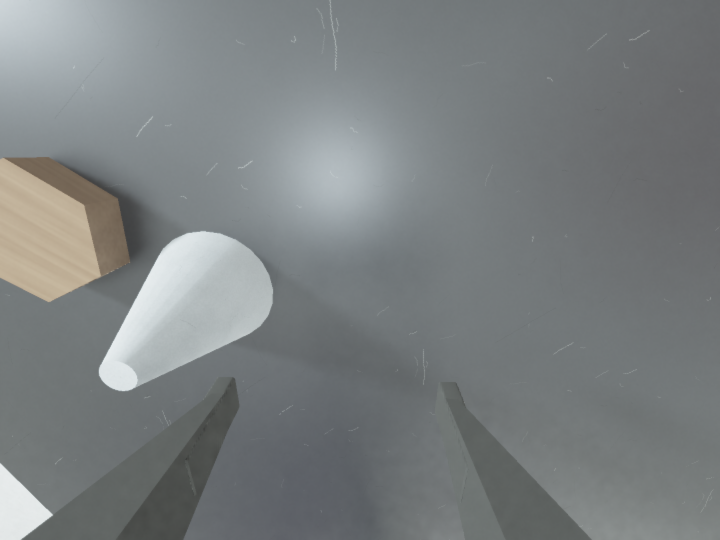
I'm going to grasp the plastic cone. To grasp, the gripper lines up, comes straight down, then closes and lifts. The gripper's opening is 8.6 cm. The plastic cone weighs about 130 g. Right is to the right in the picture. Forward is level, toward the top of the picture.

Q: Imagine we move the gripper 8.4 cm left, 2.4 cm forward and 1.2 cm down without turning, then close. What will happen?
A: It's held firmly, and lifts cleanly.

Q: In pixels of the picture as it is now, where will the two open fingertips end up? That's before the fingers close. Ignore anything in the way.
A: (51, 327) and (244, 331)

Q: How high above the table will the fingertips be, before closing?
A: 5.8 cm

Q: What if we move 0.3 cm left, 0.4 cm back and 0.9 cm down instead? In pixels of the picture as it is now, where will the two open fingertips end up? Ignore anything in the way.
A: (240, 385) and (425, 389)

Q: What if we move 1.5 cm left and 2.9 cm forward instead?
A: (189, 335) and (404, 340)
